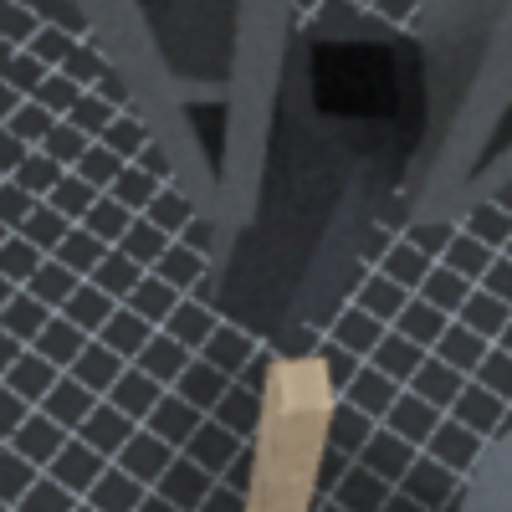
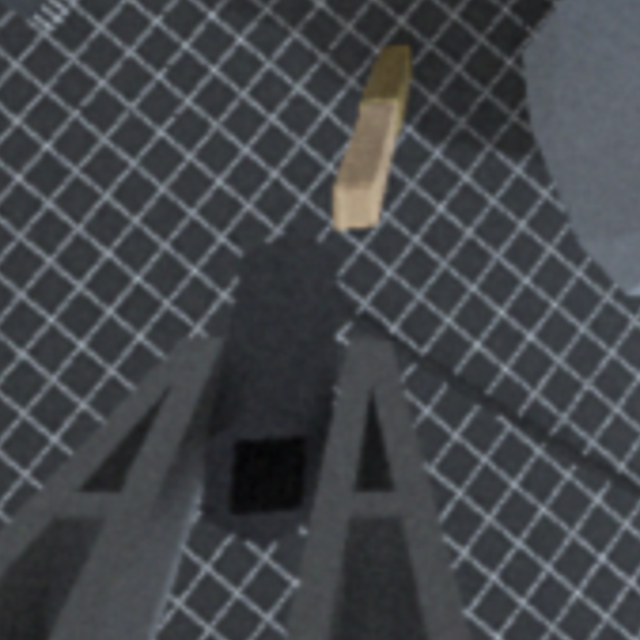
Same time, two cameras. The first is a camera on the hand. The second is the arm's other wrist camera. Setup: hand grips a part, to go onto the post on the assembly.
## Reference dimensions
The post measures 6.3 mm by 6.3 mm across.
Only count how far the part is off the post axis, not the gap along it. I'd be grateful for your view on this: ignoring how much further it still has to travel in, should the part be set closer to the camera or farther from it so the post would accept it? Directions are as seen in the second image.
closer
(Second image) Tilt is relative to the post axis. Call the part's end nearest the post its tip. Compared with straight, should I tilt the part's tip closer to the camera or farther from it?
Farther from the camera.
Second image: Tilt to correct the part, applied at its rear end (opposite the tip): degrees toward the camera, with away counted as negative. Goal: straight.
3°
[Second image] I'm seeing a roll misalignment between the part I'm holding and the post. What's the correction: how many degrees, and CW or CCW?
6° CCW
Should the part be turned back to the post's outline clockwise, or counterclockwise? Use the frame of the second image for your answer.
counterclockwise
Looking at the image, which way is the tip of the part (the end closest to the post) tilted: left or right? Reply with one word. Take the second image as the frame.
left
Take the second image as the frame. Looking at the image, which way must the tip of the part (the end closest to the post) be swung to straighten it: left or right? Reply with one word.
right
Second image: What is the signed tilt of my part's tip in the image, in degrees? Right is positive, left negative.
-6°
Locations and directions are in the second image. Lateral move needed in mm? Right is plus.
5.3 mm
